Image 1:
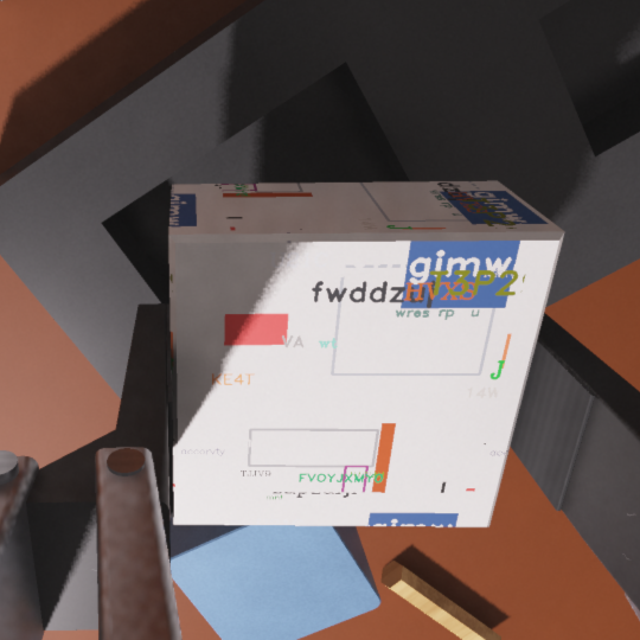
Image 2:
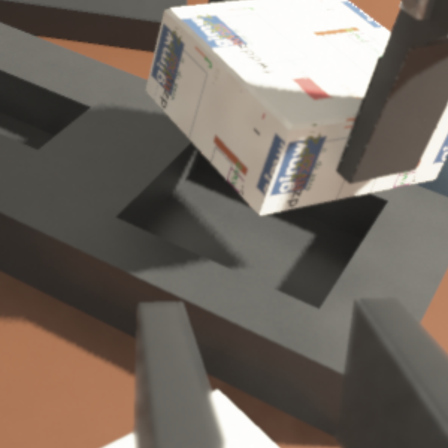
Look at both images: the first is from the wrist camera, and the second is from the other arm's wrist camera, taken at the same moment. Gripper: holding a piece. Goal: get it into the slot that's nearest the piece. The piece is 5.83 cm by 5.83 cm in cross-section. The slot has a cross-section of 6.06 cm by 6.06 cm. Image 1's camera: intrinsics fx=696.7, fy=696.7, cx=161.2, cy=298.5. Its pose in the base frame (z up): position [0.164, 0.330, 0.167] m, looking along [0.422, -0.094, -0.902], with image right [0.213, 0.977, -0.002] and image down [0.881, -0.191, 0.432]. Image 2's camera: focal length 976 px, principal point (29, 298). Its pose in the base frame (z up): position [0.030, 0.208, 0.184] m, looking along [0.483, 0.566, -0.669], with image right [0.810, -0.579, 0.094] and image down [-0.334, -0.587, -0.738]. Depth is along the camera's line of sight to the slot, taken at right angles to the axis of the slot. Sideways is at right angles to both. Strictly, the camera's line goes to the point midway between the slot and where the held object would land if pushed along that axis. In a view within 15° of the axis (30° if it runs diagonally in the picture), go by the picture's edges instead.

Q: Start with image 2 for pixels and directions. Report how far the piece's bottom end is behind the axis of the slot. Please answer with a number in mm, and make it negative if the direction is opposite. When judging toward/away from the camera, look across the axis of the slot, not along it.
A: 5.7

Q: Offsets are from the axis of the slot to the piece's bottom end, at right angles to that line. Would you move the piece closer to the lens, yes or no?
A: Yes

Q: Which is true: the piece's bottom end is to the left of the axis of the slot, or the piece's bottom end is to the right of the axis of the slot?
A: Right

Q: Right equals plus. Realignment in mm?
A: -1.6 mm

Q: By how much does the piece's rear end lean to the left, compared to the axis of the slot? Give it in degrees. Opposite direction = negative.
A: -2

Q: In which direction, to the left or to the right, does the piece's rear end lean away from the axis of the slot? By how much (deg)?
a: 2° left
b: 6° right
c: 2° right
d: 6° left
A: c

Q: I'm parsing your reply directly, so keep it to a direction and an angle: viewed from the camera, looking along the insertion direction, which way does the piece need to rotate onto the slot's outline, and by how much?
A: counterclockwise 33°

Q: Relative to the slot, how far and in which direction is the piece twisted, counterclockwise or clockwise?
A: It's twisted 33° clockwise.
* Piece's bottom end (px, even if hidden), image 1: (319, 321)
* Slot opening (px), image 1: (288, 257)
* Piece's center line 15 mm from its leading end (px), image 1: (333, 361)
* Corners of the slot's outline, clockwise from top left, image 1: (100, 222), (345, 61), (468, 290), (243, 412)
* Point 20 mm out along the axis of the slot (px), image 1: (304, 295)
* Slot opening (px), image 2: (256, 208)
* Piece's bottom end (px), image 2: (285, 136)
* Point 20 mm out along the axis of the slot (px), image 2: (274, 150)
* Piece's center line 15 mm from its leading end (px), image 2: (302, 89)
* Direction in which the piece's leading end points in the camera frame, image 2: [-0.12, 0.72, 0.68]
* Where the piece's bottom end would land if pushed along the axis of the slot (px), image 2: (265, 199)
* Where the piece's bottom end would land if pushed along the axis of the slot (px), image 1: (300, 277)
